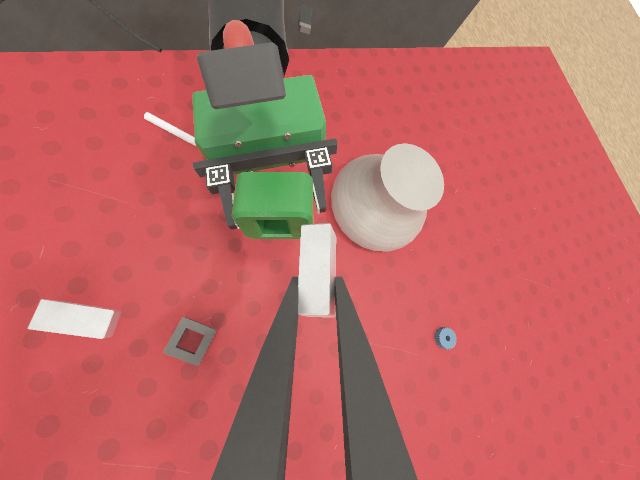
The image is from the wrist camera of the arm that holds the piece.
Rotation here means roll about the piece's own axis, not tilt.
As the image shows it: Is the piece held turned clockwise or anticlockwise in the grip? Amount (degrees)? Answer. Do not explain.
anticlockwise, 12°
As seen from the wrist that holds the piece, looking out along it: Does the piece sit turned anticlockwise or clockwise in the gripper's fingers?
anticlockwise
